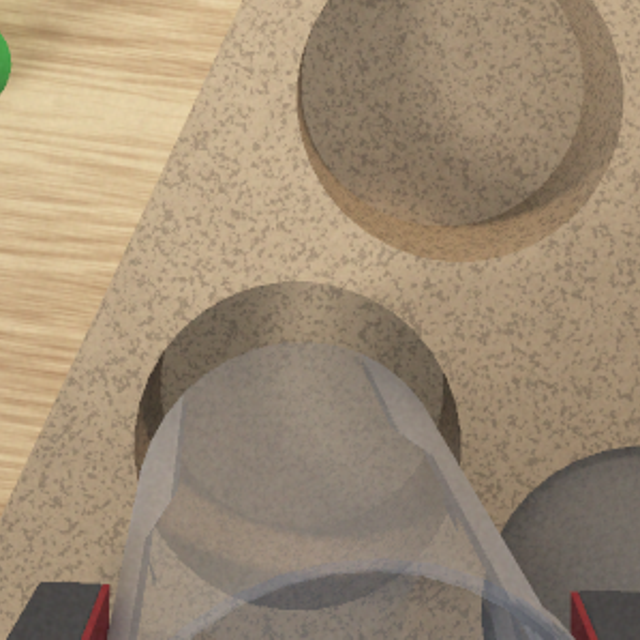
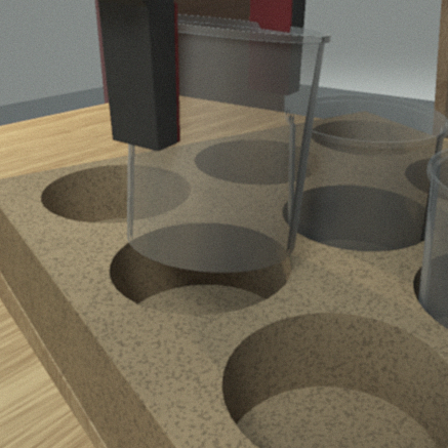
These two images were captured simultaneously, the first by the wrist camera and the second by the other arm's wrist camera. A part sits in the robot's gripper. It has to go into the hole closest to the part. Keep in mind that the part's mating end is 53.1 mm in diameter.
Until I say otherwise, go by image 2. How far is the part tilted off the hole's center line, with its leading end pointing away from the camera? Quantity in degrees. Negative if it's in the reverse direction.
-6
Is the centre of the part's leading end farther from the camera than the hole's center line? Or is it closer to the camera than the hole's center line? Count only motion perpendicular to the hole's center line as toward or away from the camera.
Closer
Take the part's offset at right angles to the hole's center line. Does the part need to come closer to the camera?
No.
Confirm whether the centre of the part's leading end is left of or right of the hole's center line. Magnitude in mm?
Right, 3.3 mm
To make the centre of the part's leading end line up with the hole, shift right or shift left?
Left
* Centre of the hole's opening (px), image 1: [297, 445]
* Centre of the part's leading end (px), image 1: [295, 499]
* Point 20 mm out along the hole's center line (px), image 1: [293, 505]
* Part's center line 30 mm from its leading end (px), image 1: [315, 616]
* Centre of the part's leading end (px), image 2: [212, 236]
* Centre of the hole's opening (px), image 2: [202, 262]
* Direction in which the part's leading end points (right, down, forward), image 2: [-0.11, 0.96, 0.26]
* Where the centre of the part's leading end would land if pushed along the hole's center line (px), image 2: [212, 266]
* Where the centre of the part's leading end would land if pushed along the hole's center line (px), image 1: [297, 467]
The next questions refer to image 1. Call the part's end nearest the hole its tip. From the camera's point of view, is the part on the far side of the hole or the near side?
The far side
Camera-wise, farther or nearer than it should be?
Farther
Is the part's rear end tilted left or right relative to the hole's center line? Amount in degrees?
Right, 7°
